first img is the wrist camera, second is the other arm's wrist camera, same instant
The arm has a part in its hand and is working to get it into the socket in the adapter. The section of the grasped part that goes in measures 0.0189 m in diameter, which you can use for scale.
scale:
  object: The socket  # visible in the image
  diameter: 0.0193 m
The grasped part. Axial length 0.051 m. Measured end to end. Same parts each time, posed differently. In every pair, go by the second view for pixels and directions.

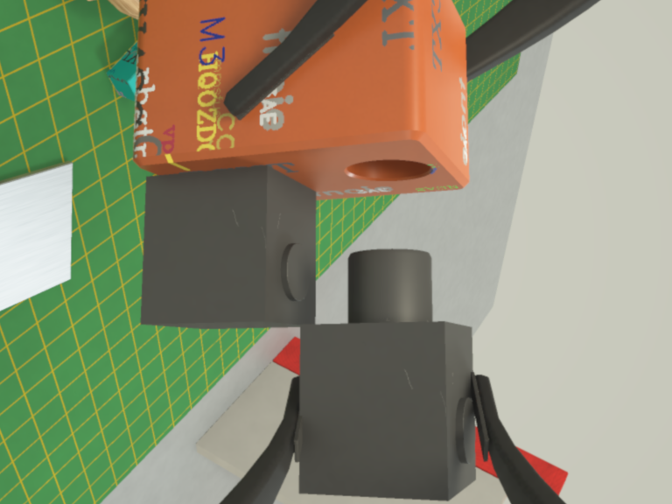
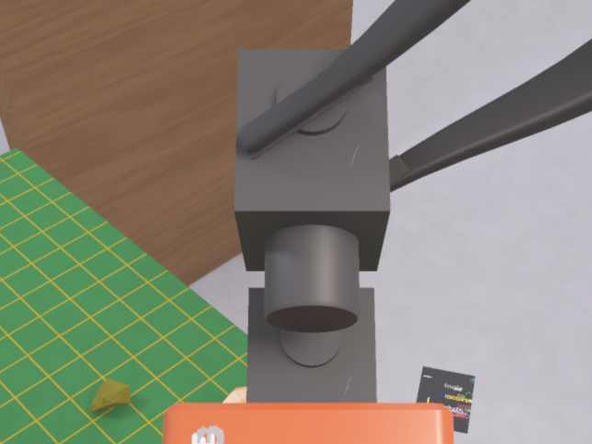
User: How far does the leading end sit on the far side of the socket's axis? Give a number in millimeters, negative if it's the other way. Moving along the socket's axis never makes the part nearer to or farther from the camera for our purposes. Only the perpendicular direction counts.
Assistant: 0.0
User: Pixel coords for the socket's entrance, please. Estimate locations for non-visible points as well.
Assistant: (312, 416)
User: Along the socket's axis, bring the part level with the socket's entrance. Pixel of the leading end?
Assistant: (312, 416)
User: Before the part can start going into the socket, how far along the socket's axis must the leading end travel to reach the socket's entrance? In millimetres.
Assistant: 19.3 mm

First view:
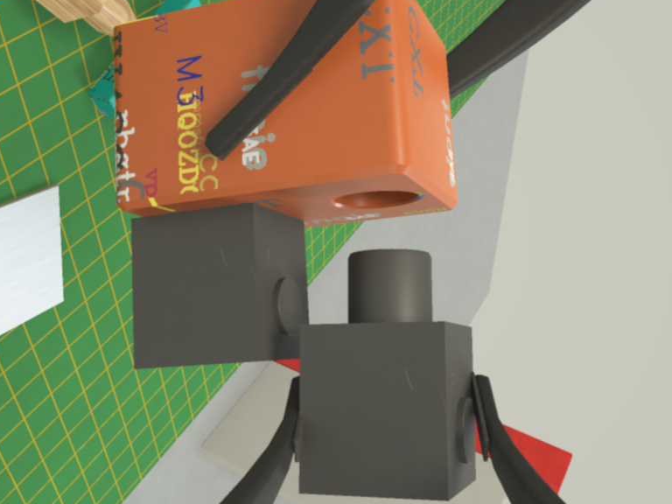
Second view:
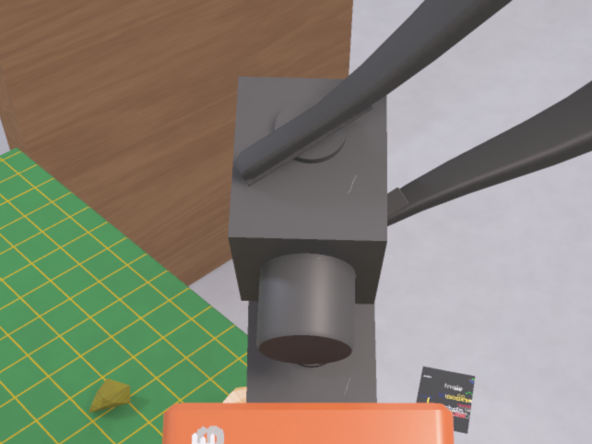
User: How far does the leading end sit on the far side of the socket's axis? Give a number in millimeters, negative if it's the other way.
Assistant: -2.0
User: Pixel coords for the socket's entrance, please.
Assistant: (312, 416)
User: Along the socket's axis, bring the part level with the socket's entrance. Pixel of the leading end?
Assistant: (305, 414)
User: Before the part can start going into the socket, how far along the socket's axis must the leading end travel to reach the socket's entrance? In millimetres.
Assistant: 12.5 mm
